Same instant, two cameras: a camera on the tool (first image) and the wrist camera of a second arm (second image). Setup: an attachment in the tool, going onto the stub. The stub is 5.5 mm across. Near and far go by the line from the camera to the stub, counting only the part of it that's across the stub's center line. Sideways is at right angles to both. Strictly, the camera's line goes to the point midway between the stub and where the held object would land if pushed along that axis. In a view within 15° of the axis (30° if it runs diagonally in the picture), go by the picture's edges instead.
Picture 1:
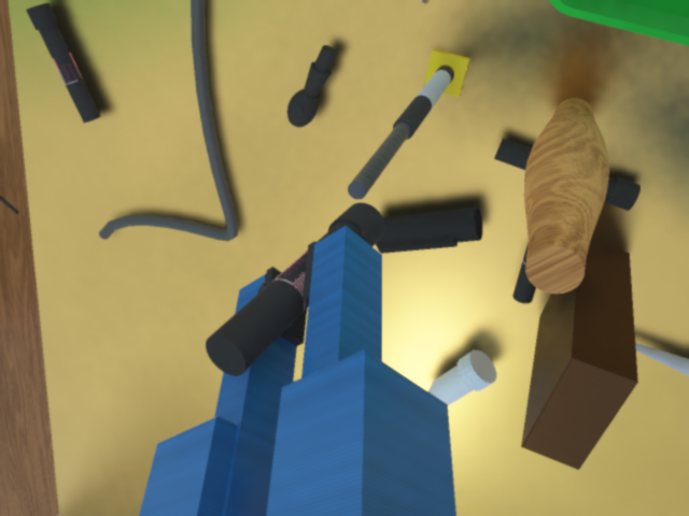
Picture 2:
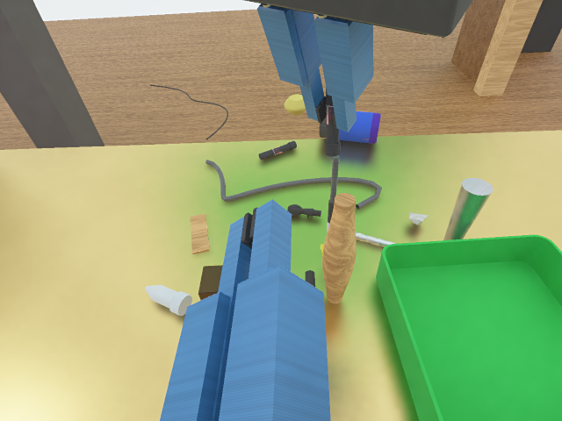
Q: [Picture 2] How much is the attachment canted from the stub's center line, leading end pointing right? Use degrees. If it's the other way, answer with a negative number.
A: 3
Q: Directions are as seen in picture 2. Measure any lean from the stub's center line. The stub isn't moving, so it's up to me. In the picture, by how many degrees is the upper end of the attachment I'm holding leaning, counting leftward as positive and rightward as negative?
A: 3°
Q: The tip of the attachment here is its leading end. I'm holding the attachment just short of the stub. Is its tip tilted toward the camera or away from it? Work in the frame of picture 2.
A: Toward the camera.
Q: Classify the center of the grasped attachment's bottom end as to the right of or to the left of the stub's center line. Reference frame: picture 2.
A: left
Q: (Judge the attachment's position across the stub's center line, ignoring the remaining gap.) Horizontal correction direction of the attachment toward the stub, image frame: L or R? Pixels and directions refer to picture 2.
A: R
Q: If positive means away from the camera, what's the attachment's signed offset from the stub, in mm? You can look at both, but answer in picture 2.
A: -6.6 mm
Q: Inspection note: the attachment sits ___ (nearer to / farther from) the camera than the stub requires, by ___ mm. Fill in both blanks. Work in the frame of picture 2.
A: Nearer to, 6.6 mm
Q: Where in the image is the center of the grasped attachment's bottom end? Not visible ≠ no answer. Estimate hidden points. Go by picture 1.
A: (365, 222)
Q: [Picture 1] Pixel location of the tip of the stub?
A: (356, 190)
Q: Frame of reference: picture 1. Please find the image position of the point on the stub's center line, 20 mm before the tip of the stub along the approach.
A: (331, 224)
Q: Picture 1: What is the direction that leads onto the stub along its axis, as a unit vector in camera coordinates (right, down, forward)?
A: [0.33, -0.51, 0.80]
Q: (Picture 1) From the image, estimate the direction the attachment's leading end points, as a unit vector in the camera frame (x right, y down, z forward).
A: [0.47, -0.47, 0.74]
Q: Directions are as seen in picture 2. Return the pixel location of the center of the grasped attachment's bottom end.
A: (332, 153)
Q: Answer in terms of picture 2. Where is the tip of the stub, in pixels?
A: (336, 156)
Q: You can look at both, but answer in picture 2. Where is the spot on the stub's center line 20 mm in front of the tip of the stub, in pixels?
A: (337, 135)
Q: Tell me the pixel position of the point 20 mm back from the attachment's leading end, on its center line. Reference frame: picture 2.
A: (332, 129)
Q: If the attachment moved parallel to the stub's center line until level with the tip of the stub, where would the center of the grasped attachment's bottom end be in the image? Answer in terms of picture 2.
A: (331, 160)
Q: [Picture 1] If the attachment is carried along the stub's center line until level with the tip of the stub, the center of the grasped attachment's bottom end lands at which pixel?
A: (373, 210)
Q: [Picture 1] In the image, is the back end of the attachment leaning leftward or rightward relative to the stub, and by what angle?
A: Leftward, 8°
